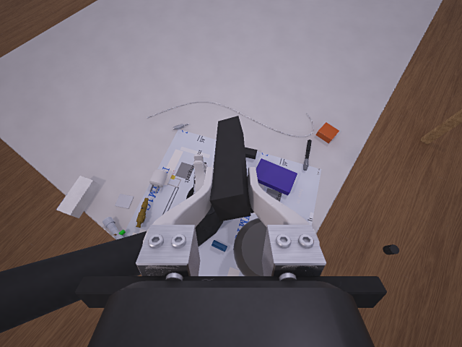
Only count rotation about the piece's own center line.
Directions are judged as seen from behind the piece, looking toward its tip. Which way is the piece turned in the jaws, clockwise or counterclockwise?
counterclockwise

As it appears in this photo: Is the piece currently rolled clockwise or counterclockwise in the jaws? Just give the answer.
counterclockwise
